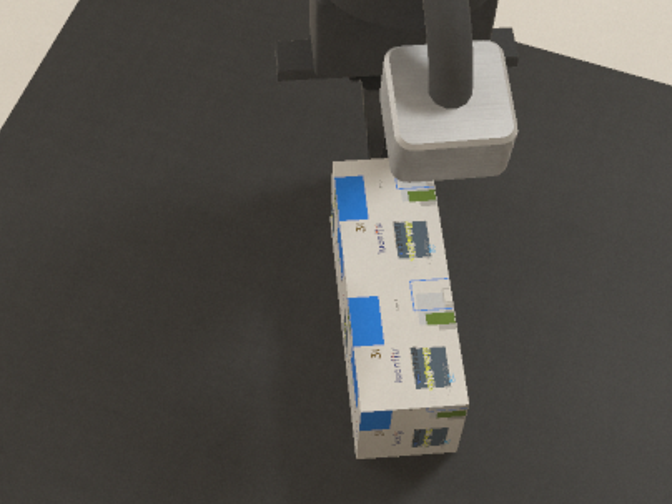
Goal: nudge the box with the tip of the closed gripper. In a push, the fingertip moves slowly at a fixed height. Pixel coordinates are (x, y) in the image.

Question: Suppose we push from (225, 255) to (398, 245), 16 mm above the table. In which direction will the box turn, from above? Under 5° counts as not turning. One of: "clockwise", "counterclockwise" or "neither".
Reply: clockwise
